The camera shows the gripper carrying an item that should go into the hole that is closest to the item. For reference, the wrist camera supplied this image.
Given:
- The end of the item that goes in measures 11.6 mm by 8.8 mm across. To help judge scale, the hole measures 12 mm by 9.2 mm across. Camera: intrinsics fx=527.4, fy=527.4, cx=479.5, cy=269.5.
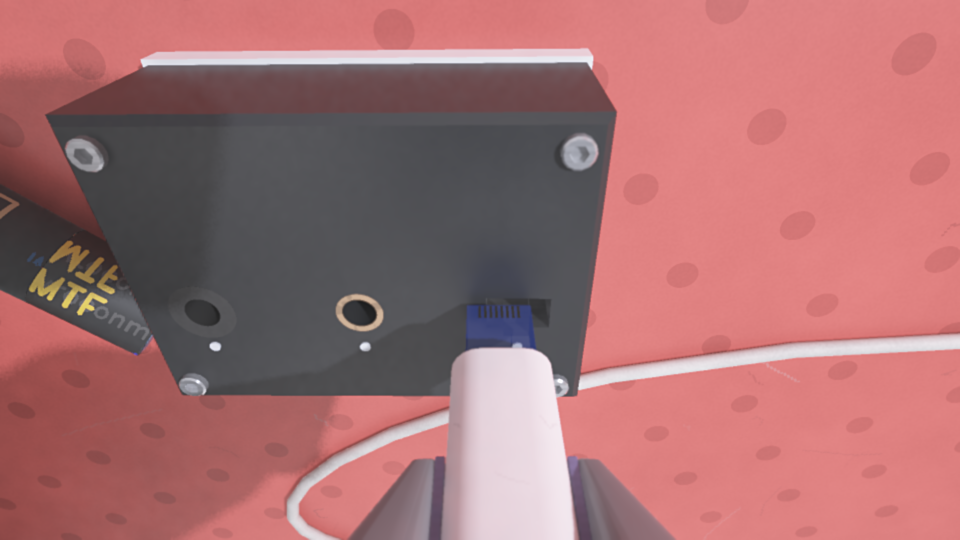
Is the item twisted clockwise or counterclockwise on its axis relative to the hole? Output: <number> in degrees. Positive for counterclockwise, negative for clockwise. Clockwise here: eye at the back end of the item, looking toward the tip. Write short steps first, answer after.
Across its tip, its midline runs from (467, 318) to (529, 318)
Matched to the hole, that would run from (467, 319) to (529, 318)
So it's rolled about 1° clockwise
=> -1
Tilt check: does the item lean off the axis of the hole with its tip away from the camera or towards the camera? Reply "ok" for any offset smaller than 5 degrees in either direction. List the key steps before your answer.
If it were straight, the item would be seen about 40° from end-on
It's seen about 38° from end-on
Its back end leans 40 - 38 = 2° towards the camera, so its tip points away from the camera
=> ok
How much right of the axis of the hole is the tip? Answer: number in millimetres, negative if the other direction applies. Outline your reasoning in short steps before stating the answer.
Tip at (498, 318), hole at (518, 313)
Gap along the axis ≈ 1.4 mm
Pushed straight in, it lands at (498, 314)
Its miss has a component of 20.1 px left
Scale that way ≈ 5.29 px/mm
Offset = 20.1 / 5.29 = 3.8 mm
=> -3.8
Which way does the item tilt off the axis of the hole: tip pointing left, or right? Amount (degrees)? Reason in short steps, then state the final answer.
Tip at (498, 318)
30 mm back along its center line: (504, 452)
If it were straight, that would be at (501, 457)
The difference has a component of 3.5 px right
At about 7.14 px/mm, that's 3.5 / 7.14 = 0.5 mm
Its back end leans asin(0.5 / 30) = 1° that way, so its tip points left
=> 1 degree left
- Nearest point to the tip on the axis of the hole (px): (518, 318)
